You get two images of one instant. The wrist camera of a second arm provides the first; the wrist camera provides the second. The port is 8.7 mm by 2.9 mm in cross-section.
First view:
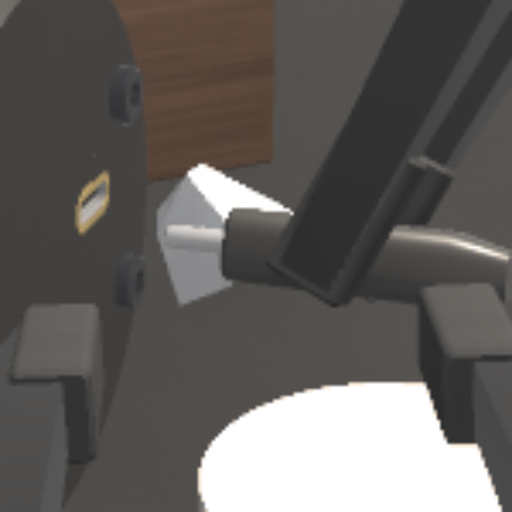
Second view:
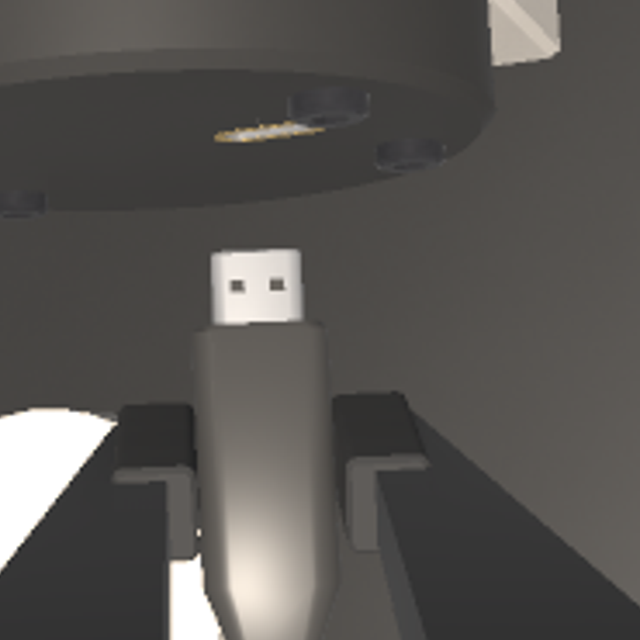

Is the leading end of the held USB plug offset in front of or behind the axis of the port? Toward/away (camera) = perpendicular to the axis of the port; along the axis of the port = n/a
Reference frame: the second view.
Behind
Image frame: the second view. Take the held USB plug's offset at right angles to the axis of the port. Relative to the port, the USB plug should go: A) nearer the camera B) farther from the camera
A
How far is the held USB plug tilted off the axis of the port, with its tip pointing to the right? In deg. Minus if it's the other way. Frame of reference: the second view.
0.0
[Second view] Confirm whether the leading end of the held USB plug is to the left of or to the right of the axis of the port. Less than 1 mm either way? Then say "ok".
Left
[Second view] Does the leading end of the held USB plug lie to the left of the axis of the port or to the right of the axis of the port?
Left
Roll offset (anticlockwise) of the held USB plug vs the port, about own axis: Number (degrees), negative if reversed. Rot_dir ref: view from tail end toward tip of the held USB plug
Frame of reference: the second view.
-22.7
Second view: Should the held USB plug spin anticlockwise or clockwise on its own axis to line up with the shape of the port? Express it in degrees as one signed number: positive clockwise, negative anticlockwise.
-22.7
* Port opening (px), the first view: (93, 202)
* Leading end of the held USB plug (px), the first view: (175, 236)
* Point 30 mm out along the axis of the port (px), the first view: (353, 232)
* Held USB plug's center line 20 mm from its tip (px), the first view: (353, 257)
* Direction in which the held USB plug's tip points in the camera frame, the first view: [-0.94, -0.11, 0.32]
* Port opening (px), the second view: (269, 131)
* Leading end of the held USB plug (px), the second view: (255, 251)
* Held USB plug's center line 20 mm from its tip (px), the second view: (265, 467)
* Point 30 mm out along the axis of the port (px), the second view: (286, 458)
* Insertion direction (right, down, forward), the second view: [-0.04, -0.99, 0.12]
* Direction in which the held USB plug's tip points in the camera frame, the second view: [-0.04, -0.99, 0.12]
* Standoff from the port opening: 10.6 mm
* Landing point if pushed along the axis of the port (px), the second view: (249, 139)
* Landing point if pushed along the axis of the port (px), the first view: (85, 225)
